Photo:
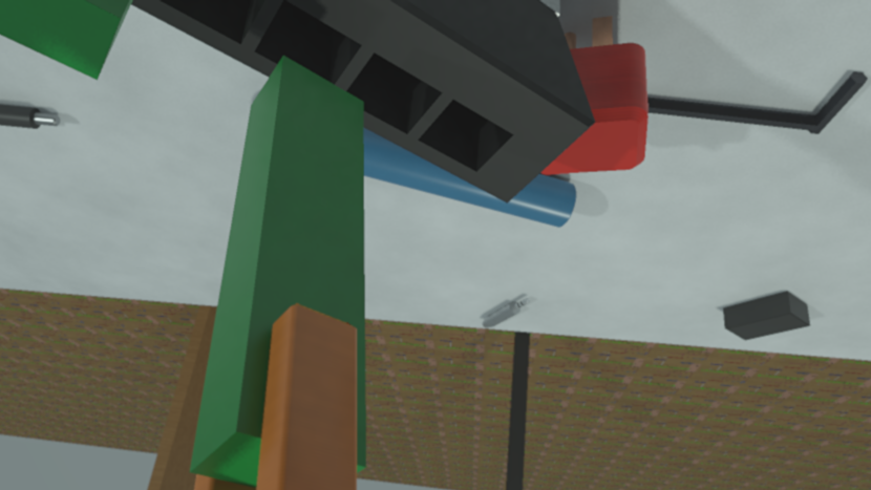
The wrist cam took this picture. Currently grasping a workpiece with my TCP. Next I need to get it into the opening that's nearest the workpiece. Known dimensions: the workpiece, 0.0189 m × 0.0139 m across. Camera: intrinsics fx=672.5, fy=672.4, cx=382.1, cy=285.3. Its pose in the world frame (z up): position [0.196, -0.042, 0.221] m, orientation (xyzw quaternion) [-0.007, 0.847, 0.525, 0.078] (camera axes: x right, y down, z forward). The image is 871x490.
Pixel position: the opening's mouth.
(307, 48)
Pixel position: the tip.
(307, 103)
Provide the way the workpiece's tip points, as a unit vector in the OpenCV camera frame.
[-0.02, -0.77, 0.63]
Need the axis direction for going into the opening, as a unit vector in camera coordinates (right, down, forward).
[-0.02, -0.77, 0.64]
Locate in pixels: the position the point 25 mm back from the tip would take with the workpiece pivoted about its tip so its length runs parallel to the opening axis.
(299, 183)
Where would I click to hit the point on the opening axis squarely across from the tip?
(302, 102)
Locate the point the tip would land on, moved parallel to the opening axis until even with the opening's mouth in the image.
(312, 48)
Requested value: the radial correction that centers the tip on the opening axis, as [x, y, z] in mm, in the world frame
[0.9, -0.2, 0.1]
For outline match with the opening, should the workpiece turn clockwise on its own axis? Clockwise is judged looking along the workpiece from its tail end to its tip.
no
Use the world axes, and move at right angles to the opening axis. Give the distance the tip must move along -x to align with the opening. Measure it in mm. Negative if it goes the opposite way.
-0.9
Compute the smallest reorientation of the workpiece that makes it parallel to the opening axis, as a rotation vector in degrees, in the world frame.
[0, 0, 0]
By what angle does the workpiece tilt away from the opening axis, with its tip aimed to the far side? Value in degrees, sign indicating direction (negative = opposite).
0
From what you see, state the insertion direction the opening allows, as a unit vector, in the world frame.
[0.17, 0.22, -0.96]
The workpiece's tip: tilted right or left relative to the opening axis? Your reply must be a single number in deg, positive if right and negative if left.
0
